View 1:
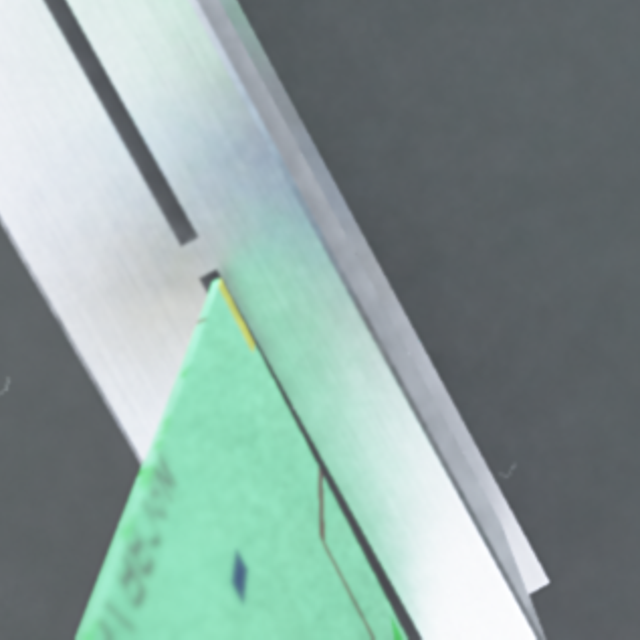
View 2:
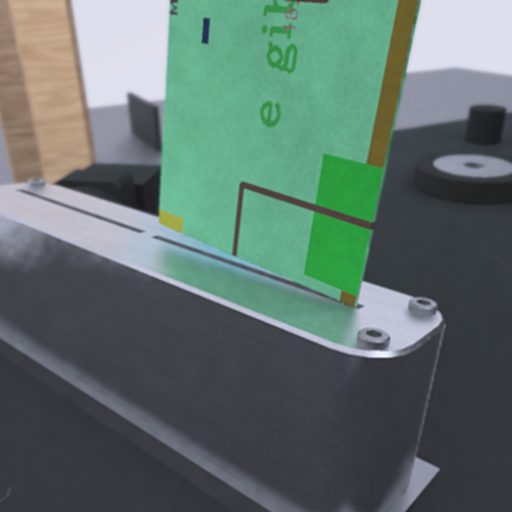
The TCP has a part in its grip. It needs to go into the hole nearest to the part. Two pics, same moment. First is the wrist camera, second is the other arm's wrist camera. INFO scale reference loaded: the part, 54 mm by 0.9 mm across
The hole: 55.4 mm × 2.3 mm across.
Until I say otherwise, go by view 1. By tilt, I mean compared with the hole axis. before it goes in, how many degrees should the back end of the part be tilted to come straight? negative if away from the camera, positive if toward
+3°
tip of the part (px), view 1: (327, 492)
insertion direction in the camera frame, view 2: [-0.07, 0.92, 0.38]
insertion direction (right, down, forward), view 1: [-0.09, -0.07, 0.99]
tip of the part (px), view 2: (244, 259)
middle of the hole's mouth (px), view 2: (244, 267)
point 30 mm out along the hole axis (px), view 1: (324, 634)
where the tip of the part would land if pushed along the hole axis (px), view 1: (327, 486)
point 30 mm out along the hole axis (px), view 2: (255, 117)
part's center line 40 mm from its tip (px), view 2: (269, 51)
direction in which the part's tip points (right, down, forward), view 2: [-0.11, 0.91, 0.41]
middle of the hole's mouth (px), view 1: (326, 486)
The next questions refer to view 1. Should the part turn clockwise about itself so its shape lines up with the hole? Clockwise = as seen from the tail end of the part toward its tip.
no
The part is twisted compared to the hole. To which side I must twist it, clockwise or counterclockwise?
Counterclockwise
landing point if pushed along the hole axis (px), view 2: (244, 267)
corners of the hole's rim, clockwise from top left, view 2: (150, 237), (158, 235), (364, 305), (358, 309)
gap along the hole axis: 0.16 cm
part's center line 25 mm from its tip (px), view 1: (332, 624)
